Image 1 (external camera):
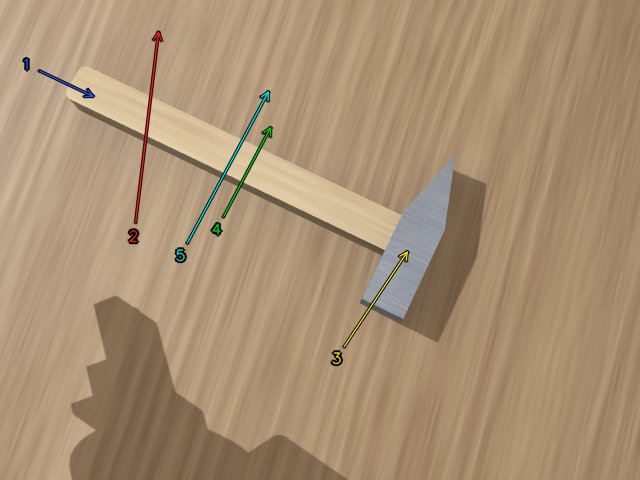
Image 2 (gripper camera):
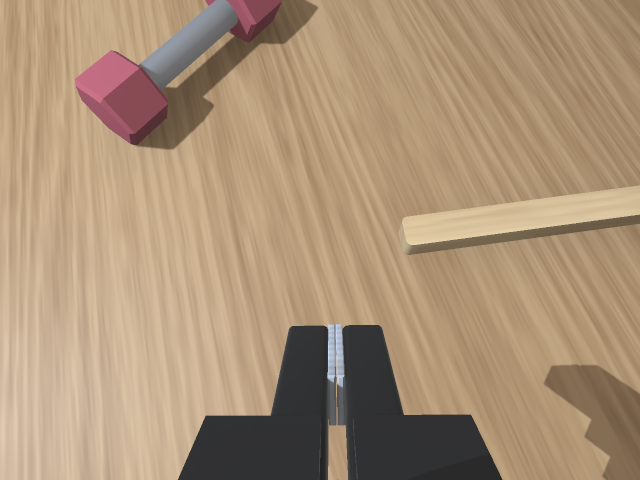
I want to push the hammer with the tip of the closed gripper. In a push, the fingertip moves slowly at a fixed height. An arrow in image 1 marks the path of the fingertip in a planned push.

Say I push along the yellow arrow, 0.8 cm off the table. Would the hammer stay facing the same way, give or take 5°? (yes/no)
no
